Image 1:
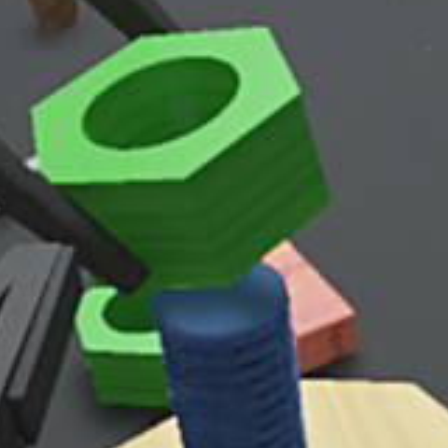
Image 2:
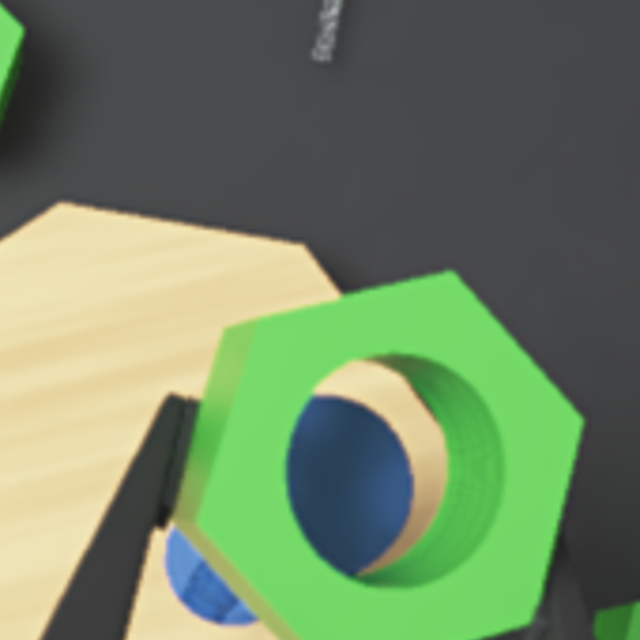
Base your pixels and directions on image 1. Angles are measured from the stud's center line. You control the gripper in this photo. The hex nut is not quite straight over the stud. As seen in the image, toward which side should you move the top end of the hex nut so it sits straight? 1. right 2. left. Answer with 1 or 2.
1
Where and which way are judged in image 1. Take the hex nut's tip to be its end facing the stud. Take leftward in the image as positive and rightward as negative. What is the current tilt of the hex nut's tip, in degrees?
-10.2°
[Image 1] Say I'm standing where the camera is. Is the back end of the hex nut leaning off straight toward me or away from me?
Toward
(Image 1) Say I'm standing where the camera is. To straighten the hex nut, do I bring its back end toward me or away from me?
Away
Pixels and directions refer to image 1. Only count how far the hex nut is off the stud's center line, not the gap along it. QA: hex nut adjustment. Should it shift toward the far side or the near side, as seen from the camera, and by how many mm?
Near side, 1 mm
